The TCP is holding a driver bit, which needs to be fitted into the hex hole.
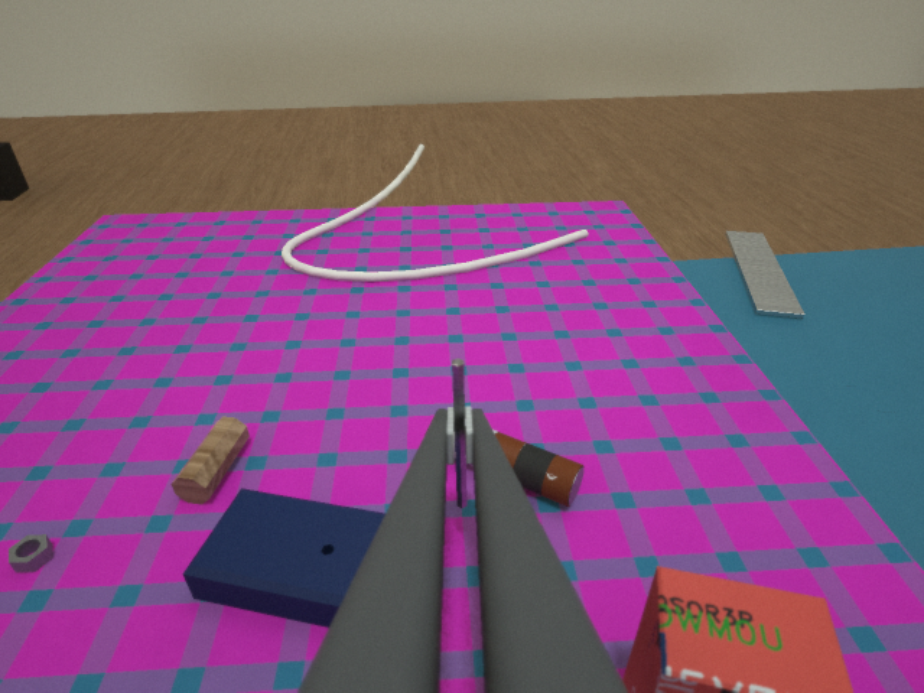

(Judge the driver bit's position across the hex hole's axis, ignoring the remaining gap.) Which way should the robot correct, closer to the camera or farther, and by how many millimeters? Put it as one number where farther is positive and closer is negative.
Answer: -6.4 mm

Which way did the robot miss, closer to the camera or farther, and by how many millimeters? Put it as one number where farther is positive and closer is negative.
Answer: +6.4 mm

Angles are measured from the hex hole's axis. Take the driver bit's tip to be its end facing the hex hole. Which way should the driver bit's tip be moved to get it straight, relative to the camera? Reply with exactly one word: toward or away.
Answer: away

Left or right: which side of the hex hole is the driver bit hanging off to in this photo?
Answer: right
